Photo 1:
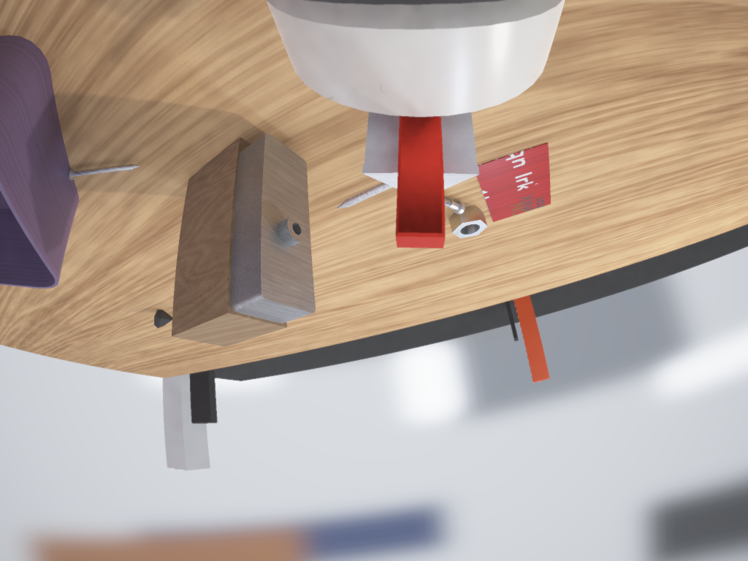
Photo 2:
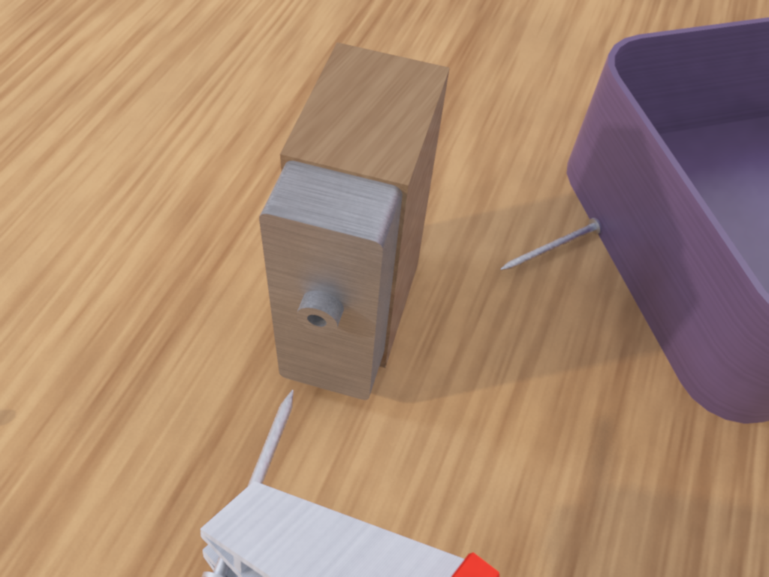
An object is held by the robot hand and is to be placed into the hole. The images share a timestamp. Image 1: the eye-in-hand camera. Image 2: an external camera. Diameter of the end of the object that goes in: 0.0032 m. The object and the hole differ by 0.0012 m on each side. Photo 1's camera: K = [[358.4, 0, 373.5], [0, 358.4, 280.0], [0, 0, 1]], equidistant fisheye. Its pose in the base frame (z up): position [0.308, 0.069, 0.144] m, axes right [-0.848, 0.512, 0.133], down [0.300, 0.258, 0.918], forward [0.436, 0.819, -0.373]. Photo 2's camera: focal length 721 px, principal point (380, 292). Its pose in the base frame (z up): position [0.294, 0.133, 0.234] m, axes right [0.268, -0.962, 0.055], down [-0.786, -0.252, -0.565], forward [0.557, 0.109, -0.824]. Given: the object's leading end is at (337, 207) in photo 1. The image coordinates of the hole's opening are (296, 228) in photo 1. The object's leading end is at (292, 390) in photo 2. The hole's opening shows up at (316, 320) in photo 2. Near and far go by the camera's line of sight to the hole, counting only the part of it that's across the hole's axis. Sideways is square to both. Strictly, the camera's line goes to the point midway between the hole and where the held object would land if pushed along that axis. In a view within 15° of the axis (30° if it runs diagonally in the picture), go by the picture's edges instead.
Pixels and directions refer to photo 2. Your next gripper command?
It's lined up and straight, so push it straight in.
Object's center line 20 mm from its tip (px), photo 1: (380, 187)
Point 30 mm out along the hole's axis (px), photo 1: (354, 200)
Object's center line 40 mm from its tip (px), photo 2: (233, 540)
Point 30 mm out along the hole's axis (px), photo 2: (279, 415)
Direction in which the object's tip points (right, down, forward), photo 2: [0.27, -0.78, 0.56]
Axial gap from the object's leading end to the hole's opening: 22.6 mm
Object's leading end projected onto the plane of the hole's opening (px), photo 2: (320, 320)
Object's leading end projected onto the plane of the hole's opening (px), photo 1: (295, 228)

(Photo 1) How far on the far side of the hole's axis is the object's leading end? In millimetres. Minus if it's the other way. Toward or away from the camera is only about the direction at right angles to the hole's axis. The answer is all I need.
-1.1

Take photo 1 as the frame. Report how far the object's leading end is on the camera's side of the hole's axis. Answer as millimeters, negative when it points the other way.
1.1
